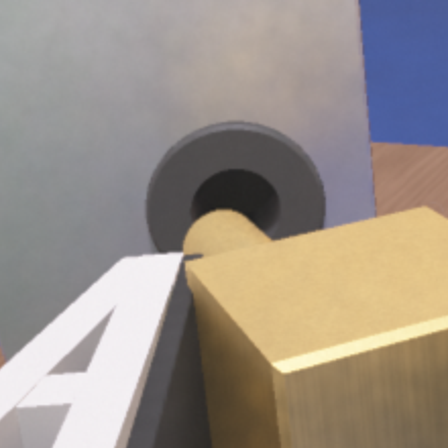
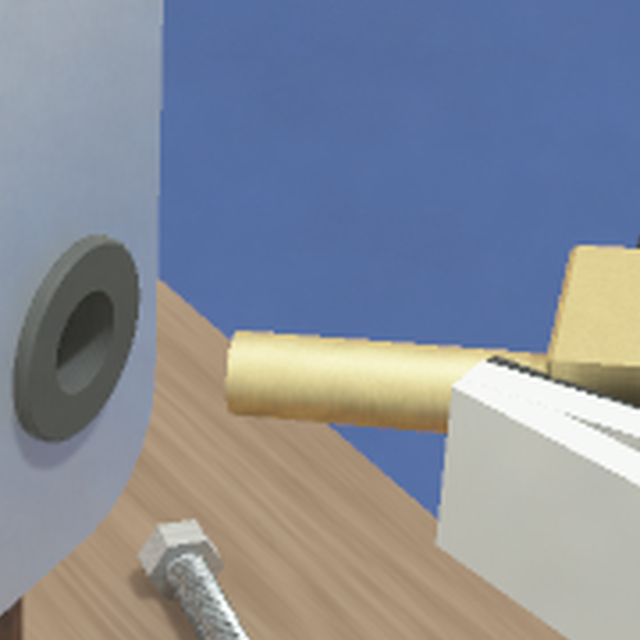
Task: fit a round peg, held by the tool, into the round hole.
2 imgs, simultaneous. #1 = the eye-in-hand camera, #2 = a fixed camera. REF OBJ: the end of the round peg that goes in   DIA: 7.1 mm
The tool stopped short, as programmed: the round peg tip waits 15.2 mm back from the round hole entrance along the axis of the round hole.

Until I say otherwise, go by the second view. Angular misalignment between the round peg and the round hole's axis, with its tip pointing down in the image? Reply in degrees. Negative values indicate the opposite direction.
13

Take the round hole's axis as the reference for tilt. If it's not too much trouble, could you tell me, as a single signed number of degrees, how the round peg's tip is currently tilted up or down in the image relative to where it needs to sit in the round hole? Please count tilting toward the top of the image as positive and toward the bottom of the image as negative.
-13°
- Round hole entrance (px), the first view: (236, 211)
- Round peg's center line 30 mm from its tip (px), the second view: (613, 403)

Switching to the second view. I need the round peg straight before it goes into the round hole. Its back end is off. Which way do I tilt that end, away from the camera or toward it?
Toward the camera.
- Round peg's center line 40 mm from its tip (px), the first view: (403, 435)
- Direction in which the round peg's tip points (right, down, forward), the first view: [-0.40, -0.17, 0.90]
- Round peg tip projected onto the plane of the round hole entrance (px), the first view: (224, 189)
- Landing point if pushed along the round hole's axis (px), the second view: (79, 322)
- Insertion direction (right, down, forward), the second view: [-0.75, -0.28, 0.59]
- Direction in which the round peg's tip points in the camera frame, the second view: [-0.91, -0.08, 0.40]
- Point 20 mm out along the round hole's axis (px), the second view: (290, 410)
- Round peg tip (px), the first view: (220, 247)
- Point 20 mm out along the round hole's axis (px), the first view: (233, 294)
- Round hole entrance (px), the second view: (85, 342)

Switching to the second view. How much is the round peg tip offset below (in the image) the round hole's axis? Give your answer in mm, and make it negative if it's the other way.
-1.5
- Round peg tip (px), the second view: (234, 372)
